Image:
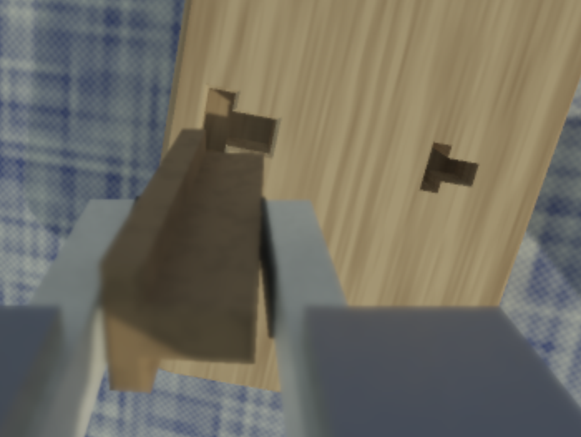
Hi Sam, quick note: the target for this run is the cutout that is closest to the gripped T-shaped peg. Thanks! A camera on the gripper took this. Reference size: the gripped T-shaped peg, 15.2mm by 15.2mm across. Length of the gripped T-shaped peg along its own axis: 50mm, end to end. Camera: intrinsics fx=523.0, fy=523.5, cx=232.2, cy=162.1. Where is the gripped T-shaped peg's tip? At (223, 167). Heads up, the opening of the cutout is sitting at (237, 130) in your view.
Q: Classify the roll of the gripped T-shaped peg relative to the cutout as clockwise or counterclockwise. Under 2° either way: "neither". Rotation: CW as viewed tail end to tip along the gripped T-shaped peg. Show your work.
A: Across its tip, its midline runs from (188, 166) to (259, 168)
Matched to the cutout, that would run from (188, 160) to (259, 174)
So it's rolled about 10° counterclockwise
Answer: Counterclockwise
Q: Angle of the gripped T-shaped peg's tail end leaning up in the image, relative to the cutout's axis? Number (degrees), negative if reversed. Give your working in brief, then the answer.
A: Tip at (223, 167)
50 mm back along its center line: (178, 336)
If it were straight, that would be at (200, 305)
The difference has a component of 32.1 px down in the image
At about 9.1 px/mm, that's 32.1 / 9.1 = 3.5 mm
Its tail end leans asin(3.5 / 50) = 4° that way, so its tip points up in the image
Answer: -4
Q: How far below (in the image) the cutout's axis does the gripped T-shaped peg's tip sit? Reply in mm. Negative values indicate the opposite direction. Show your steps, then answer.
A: Tip at (223, 167), cutout at (237, 130)
Gap along the axis ≈ 27.0 mm
Pushed straight in, it lands at (228, 137)
Its miss has a component of 6.4 px down in the image
Scale that way ≈ 4.11 px/mm
Offset = 6.4 / 4.11 = 1.6 mm
Answer: 1.6
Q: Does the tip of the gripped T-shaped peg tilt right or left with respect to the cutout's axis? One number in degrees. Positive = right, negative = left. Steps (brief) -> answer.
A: Tip at (223, 167)
50 mm back along its center line: (178, 336)
If it were straight, that would be at (200, 305)
The difference has a component of 23.5 px left
At about 10.21 px/mm, that's 23.5 / 10.21 = 2.3 mm
Its tail end leans asin(2.3 / 50) = 3° that way, so its tip points right
Answer: 3
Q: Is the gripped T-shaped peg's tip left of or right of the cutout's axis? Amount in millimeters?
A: Left, 2.2 mm
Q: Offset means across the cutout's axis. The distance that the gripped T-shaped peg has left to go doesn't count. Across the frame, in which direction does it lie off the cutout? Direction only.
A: left
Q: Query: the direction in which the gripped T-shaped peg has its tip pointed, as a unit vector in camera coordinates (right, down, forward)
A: [0.07, -0.32, 0.94]
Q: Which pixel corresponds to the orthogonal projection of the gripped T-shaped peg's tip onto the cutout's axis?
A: (235, 159)
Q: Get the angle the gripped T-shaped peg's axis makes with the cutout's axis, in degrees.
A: 5°
